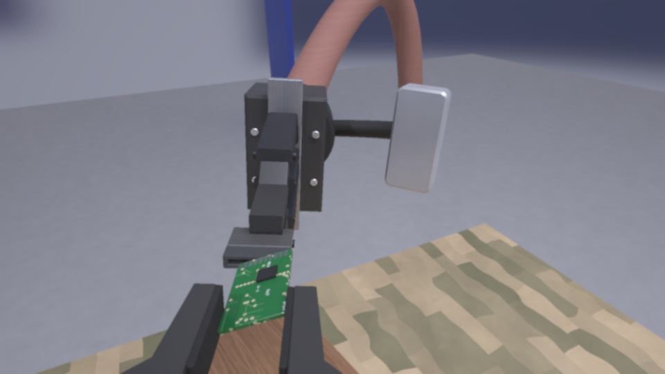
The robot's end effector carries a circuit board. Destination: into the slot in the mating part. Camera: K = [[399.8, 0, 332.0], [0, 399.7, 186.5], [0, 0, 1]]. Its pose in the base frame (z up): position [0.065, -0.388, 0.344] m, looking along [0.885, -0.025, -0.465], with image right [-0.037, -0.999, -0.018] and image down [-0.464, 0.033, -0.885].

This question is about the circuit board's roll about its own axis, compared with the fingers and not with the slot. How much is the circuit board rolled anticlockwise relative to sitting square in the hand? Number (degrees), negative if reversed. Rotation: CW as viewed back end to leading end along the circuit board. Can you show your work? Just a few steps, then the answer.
Across its leading end, its midline runs from (239, 265) to (292, 249)
Square in the fingers, that would run from (237, 256) to (293, 258)
So it's rolled about 21° anticlockwise
Answer: 21
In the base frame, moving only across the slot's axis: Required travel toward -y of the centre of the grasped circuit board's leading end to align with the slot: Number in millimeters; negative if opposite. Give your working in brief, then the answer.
Move to the right ≈ -3.1 mm, along [-0.02, -0.96, -0.28]
Move away from the viewer ≈ 4.3 mm, along [-0.08, 0.28, -0.96]
y: -3.1 × -0.96 + 4.3 × 0.28 = 4.2 mm
Answer: -4.2
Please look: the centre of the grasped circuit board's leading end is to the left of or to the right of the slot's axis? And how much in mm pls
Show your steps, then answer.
Leading end at (265, 257), slot at (256, 263)
Gap along the axis ≈ 1.7 mm
Pushed straight in, it lands at (266, 255)
Its miss has a component of 8.1 px to the right
Scale that way ≈ 2.64 px/mm
Offset = 8.1 / 2.64 = 3.1 mm
Answer: 3.1 mm right
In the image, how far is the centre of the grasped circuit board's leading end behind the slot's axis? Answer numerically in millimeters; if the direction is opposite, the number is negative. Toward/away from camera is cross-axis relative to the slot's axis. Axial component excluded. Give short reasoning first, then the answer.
Leading end at (265, 257), slot at (256, 263)
Gap along the axis ≈ 1.7 mm
Pushed straight in, it lands at (266, 255)
Its miss has a component of 9.6 px toward the viewer
Scale that way ≈ 2.22 px/mm
Offset = 9.6 / 2.22 = 4.3 mm
Answer: -4.3
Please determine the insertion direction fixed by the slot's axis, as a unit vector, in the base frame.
[1.00, 0.00, -0.08]
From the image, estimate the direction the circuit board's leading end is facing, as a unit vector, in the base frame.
[1.00, 0.00, -0.08]
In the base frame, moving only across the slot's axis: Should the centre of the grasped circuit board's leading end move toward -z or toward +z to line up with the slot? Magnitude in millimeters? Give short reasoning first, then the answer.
Move to the right ≈ -3.1 mm, along [-0.02, -0.96, -0.28]
Move away from the viewer ≈ 4.3 mm, along [-0.08, 0.28, -0.96]
z: -3.1 × -0.28 + 4.3 × -0.96 = -3.3 mm
Answer: 3.3 mm -z
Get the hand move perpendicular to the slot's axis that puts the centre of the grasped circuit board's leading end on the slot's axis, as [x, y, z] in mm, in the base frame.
[-0.3, 4.1, -3.3]
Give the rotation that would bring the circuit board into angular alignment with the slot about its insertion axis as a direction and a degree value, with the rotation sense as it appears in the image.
clockwise 21 deg
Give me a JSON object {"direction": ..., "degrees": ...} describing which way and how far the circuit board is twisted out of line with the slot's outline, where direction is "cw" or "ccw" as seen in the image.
{"direction": "ccw", "degrees": 21}
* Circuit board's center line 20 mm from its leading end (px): (258, 290)
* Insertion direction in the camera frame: [-0.04, -0.39, 0.92]
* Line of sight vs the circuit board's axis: 33°
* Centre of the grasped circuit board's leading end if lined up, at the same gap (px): (255, 265)
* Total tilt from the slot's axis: 0°
